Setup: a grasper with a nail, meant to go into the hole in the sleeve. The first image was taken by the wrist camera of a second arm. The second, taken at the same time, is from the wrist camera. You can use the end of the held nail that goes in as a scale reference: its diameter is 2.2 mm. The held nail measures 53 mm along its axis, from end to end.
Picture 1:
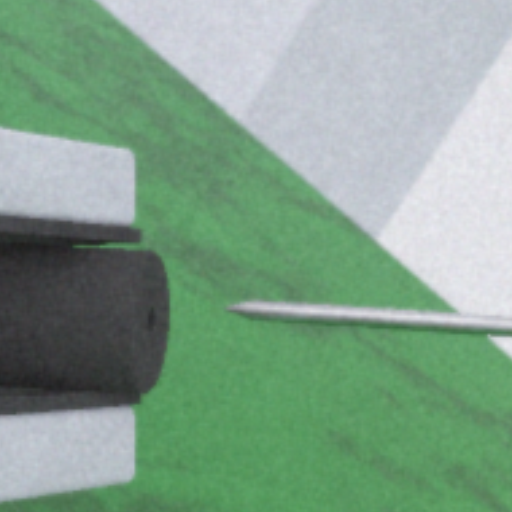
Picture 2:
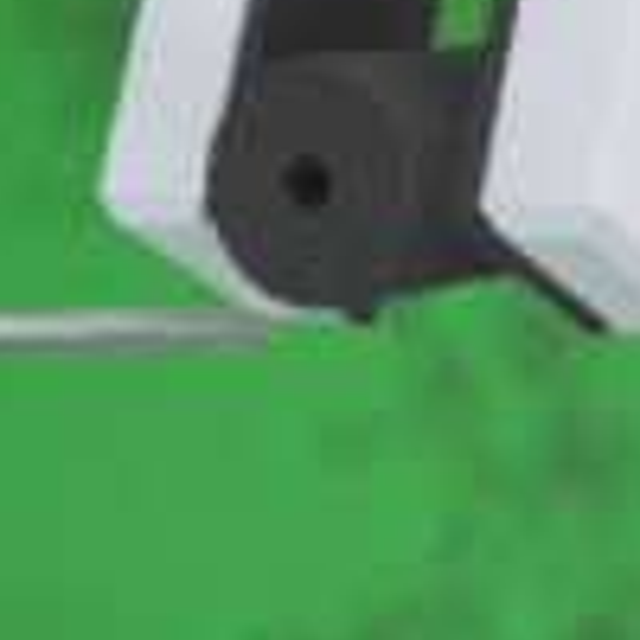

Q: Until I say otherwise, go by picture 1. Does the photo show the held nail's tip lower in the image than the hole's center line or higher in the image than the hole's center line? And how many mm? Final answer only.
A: 2 mm higher
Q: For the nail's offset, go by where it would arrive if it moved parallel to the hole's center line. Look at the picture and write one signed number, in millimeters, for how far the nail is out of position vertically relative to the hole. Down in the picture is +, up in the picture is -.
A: -2 mm
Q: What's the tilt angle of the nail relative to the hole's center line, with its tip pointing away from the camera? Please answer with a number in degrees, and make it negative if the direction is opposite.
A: 5.9
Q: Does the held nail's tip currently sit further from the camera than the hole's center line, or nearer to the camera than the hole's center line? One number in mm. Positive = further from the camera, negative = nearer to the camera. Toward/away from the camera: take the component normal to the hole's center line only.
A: 8
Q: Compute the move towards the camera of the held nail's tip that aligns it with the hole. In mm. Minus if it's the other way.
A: 8
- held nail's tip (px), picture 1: (224, 308)
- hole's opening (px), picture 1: (152, 322)
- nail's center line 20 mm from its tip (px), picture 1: (402, 320)
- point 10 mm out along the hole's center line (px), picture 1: (246, 328)
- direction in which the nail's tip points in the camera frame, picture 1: [-0.98, -0.06, 0.18]
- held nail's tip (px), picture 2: (278, 328)
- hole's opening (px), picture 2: (305, 185)
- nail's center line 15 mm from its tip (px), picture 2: (117, 331)
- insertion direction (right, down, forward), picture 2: [0.49, -0.13, 0.86]
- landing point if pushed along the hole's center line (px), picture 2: (335, 317)
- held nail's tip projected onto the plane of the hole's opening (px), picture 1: (172, 305)
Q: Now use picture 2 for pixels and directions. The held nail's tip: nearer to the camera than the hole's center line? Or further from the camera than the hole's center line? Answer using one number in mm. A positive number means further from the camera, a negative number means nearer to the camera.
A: -1
